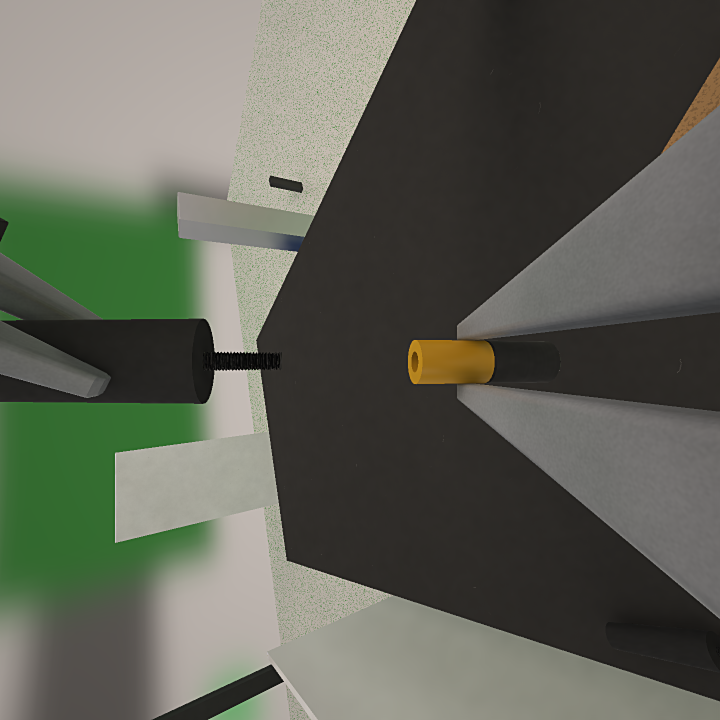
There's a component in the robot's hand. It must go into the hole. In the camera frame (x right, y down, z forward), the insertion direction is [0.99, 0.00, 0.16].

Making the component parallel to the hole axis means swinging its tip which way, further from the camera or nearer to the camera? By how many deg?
0°

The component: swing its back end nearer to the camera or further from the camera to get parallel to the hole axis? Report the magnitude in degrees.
0°

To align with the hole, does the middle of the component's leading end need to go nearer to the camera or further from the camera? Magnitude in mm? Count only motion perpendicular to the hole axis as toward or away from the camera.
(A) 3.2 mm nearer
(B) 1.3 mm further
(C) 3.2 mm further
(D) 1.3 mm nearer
A

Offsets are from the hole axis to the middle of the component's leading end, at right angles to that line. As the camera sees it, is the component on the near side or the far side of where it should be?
the far side
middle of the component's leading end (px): (281, 361)
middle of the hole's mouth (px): (414, 361)
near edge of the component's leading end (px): (281, 361)
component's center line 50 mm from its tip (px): (107, 361)
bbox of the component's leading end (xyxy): [281, 352, 282, 370]
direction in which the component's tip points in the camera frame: [0.99, 0.00, 0.16]
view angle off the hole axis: 71°
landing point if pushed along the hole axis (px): (411, 361)
